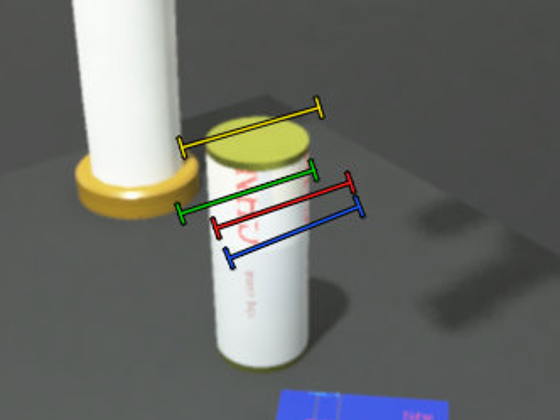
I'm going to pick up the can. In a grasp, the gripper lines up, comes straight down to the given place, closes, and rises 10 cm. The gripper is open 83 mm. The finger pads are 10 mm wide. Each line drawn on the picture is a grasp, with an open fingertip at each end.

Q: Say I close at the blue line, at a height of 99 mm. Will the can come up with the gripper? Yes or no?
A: No
